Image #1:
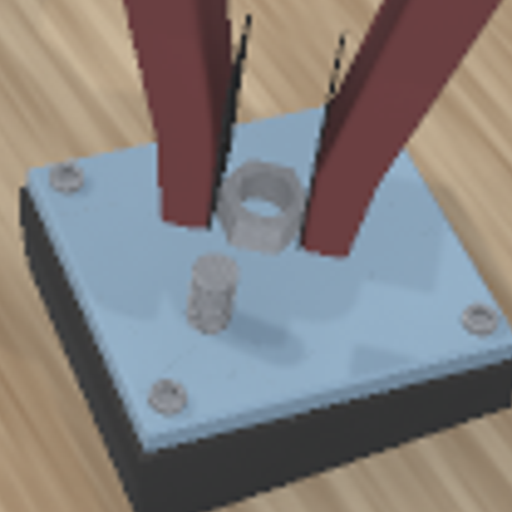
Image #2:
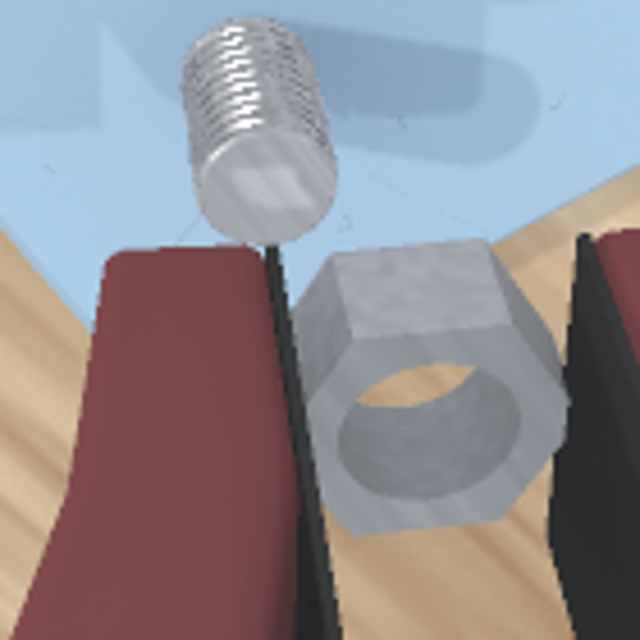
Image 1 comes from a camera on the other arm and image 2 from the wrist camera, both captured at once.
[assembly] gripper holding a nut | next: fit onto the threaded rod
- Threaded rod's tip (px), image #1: (216, 269)
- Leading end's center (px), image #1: (258, 221)
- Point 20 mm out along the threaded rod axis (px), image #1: (230, 186)
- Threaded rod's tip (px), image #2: (267, 190)
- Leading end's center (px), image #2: (403, 342)
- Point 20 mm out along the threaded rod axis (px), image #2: (308, 420)
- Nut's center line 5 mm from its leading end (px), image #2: (422, 408)
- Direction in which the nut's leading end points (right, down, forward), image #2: [-0.09, -0.63, 0.77]
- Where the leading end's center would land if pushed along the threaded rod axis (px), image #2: (366, 189)
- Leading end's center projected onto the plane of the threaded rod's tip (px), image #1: (247, 277)

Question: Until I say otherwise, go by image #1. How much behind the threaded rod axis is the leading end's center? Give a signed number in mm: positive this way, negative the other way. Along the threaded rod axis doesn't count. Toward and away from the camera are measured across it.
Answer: -0.5

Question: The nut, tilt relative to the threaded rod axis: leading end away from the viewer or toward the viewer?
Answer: Away

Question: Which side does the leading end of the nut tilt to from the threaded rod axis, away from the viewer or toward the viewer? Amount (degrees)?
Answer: Away, 3 degrees

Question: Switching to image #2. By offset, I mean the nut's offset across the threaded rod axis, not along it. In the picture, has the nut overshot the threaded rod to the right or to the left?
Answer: It has overshot to the right.
